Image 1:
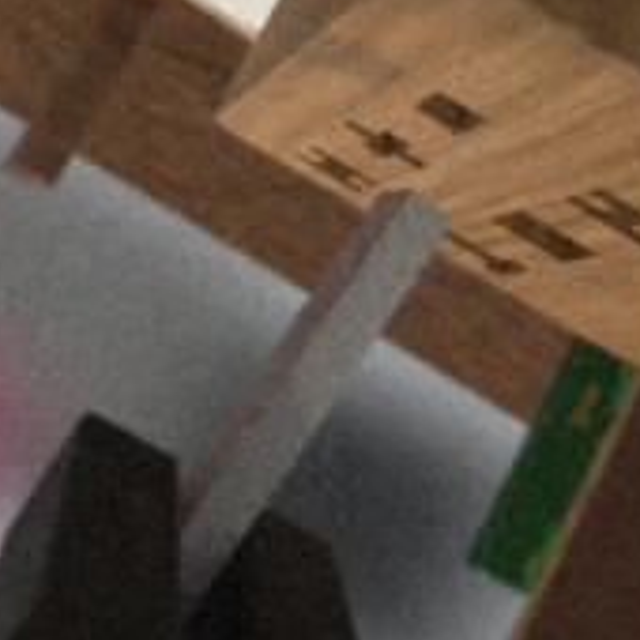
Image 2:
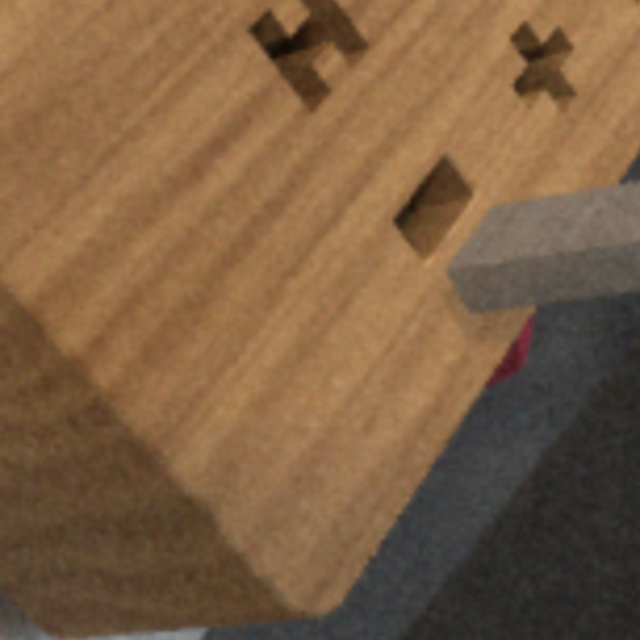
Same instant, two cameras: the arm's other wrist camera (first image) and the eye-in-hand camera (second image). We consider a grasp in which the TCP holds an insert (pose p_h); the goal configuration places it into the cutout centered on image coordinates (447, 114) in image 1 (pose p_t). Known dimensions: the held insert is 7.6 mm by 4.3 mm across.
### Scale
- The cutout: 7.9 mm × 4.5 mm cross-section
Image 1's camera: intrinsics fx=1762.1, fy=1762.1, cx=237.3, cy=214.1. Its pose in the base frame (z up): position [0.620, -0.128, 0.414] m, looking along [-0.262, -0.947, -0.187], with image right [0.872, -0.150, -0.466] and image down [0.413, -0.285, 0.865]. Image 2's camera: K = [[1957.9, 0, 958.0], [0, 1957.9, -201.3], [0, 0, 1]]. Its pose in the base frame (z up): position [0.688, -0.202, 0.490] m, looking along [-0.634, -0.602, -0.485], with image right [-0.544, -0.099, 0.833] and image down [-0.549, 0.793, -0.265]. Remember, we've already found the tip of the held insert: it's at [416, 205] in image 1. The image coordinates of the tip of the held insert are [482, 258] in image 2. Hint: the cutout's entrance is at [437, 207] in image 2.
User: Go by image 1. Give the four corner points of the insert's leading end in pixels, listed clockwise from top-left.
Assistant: [380, 190], [411, 188], [455, 221], [422, 221]
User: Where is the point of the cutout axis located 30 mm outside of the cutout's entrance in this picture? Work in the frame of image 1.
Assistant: [279, 438]
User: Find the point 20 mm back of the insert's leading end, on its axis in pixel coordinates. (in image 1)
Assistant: [271, 420]
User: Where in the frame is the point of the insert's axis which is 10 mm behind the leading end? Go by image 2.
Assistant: [593, 242]
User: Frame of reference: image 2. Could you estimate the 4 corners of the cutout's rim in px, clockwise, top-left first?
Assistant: [446, 153], [477, 195], [427, 263], [394, 220]
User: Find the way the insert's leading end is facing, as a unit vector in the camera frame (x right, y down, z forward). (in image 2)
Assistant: [-0.89, 0.21, 0.39]
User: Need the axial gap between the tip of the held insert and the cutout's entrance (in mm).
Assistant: 10
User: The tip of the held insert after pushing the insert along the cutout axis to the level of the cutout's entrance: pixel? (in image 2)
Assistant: [390, 278]
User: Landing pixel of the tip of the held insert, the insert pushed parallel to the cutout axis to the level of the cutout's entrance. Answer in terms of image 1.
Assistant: [472, 97]
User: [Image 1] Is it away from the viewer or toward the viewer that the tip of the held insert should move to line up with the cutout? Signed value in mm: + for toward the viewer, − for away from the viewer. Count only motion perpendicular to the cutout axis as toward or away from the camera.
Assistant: -7
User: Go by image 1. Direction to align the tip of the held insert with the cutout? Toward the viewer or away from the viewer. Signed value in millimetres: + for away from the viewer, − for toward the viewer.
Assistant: 7
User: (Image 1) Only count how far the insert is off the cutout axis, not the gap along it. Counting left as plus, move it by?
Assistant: 1 mm
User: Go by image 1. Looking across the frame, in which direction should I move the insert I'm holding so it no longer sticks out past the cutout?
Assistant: To the left.
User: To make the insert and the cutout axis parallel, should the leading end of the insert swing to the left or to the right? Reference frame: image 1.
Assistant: Left
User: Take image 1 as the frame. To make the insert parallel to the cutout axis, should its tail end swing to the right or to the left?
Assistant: Right
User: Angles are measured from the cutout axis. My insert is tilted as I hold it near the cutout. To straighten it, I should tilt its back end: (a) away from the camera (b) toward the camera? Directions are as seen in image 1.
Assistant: b
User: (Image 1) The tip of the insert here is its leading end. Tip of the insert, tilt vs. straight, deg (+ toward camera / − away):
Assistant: 2°
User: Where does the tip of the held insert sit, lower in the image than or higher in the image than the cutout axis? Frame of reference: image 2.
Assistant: Lower
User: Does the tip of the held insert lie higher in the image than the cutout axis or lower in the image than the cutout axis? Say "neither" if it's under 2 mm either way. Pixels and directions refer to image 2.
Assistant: Lower
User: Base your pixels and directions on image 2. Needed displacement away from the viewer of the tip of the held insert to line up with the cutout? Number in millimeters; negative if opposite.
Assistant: 6
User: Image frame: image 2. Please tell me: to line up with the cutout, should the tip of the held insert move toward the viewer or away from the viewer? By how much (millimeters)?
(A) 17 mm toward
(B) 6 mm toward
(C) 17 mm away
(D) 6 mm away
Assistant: D
